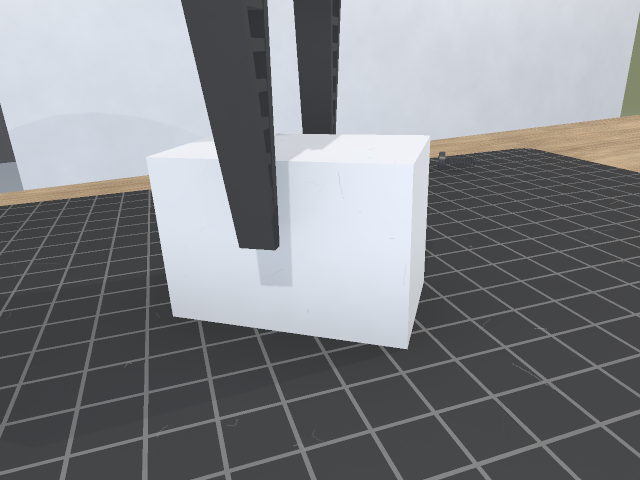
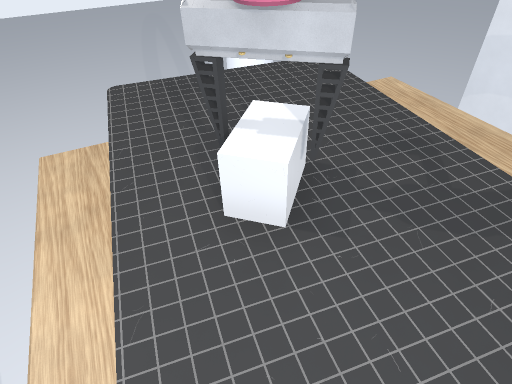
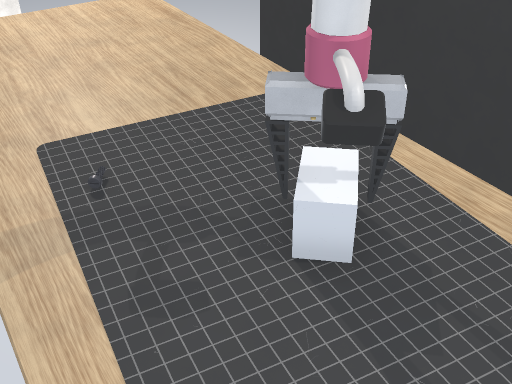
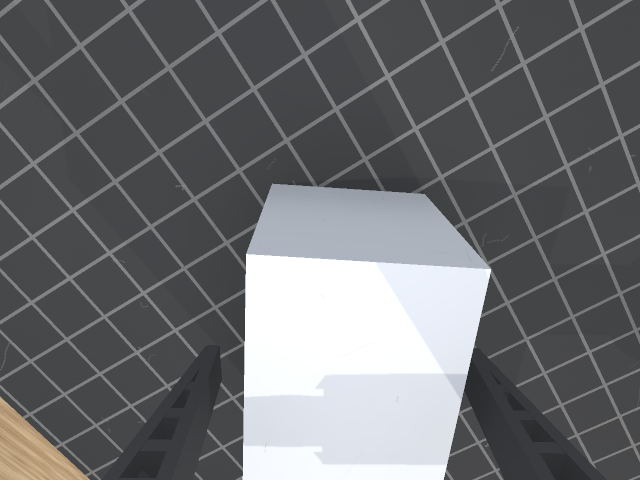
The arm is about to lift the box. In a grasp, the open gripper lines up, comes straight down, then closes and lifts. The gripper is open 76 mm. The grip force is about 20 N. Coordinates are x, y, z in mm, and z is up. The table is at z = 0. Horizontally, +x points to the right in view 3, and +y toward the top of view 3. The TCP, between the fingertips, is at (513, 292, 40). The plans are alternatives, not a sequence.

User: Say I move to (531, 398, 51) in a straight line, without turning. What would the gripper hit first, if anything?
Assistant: Nothing

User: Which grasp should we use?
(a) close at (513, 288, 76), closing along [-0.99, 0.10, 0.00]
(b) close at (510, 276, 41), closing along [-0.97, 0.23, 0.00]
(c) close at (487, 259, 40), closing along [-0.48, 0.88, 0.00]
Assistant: (b)

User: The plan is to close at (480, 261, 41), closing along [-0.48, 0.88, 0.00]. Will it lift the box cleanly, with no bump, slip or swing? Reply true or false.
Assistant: false
